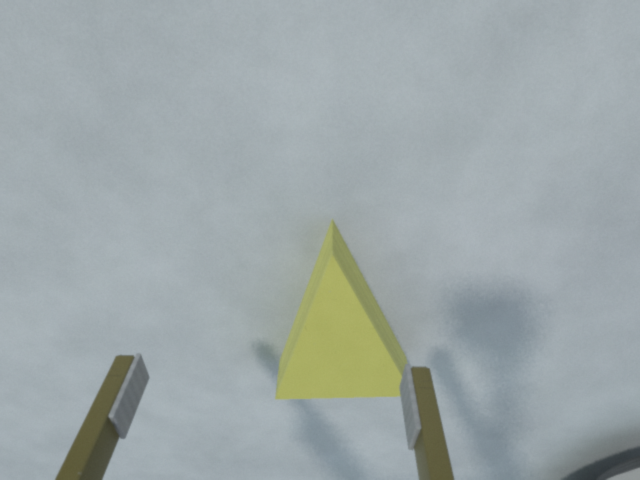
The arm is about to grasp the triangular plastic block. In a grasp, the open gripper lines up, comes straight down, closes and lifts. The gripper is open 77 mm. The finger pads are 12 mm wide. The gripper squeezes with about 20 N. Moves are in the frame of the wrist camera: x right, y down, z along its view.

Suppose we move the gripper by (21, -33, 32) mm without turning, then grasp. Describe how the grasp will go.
It's held firmly, and lifts cleanly.
